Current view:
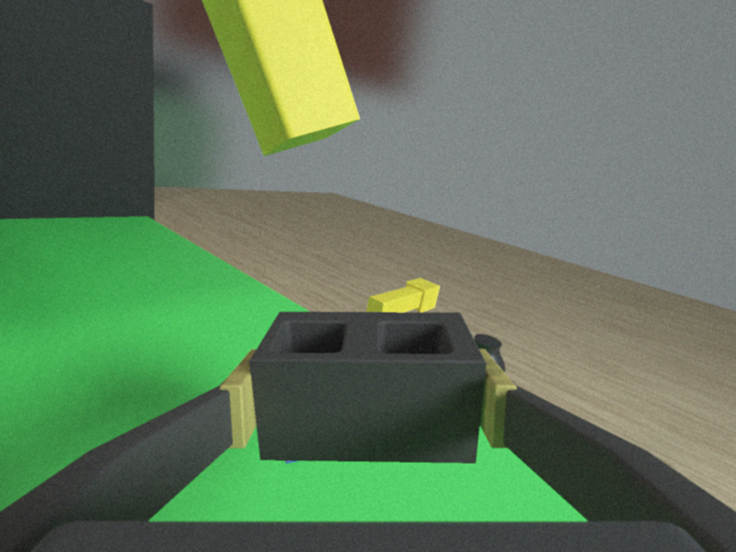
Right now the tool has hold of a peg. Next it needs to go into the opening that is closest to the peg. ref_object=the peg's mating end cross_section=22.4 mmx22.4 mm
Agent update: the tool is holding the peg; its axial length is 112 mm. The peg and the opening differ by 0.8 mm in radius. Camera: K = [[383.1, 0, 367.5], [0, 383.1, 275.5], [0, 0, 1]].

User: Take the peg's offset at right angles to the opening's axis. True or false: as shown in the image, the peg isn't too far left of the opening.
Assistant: True
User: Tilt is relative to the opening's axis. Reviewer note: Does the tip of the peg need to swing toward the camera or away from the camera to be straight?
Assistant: The tip needs to swing 5° away from the camera.
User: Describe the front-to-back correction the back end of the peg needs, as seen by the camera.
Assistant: Leaning toward the camera
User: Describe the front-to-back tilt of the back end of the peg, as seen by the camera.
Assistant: Leaning away from the camera
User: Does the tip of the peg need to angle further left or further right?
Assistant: Further left
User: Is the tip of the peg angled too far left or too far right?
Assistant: Too far right
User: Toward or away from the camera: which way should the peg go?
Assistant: Away from the camera
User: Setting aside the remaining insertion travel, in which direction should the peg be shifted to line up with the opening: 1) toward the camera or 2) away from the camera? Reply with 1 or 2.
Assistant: 2
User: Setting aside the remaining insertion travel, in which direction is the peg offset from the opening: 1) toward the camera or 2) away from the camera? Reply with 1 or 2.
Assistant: 1
